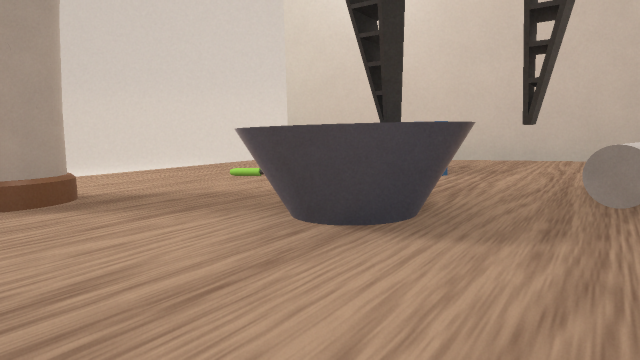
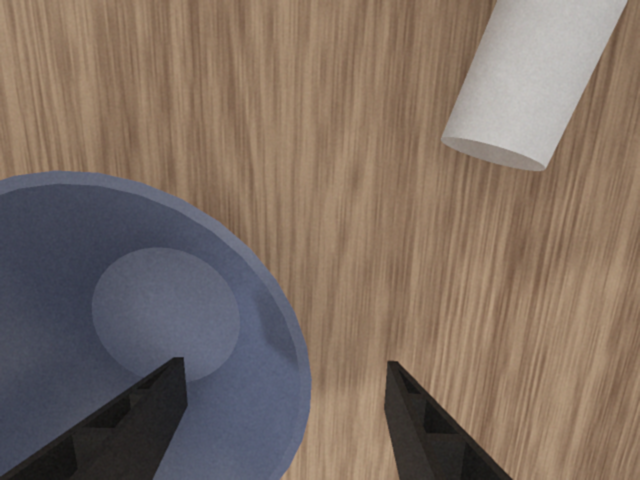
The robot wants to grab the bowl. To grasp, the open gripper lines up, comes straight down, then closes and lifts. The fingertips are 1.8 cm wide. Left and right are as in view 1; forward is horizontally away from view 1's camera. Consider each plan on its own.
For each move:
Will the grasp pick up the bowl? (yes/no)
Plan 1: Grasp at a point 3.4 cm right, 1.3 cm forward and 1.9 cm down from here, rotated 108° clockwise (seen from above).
no
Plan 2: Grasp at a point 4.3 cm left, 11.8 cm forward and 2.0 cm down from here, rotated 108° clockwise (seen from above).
no
